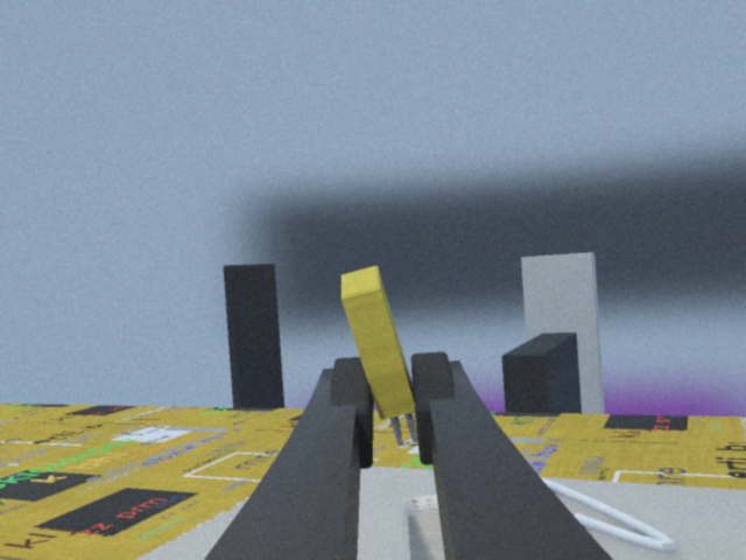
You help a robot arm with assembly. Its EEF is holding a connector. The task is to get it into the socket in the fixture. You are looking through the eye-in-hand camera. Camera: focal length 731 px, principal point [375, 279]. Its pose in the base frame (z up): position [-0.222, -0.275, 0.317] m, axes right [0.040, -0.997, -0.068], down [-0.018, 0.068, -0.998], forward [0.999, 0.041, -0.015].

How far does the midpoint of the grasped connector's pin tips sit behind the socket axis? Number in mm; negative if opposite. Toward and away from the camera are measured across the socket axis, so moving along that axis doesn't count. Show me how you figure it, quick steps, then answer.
Tip at [406, 433], socket at [425, 505]
Gap along the axis ≈ 12.0 mm
Pushed straight in, it lands at [411, 503]
Its miss has a component of 2.6 px away from the viewer
Scale that way ≈ 1.9 px/mm
Offset = 2.6 / 1.9 = 1.4 mm
So: 1.4
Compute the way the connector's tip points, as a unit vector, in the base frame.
[0.40, -0.18, -0.90]
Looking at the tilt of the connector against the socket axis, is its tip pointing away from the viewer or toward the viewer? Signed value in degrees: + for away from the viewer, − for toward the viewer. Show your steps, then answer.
If it were straight, the connector would be seen about 77° from end-on
It's seen about 54° from end-on
Its back end leans 77 - 54 = 23° toward the viewer, so its tip points away from the viewer
So: 23
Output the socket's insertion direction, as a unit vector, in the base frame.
[0.00, 0.00, -1.00]
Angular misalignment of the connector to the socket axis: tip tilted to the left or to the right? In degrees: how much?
11° right
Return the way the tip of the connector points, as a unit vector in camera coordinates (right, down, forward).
[0.26, 0.88, 0.40]
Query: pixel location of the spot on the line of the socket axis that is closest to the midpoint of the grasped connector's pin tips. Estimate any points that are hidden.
[420, 434]
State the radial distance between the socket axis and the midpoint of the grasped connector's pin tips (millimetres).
2.7
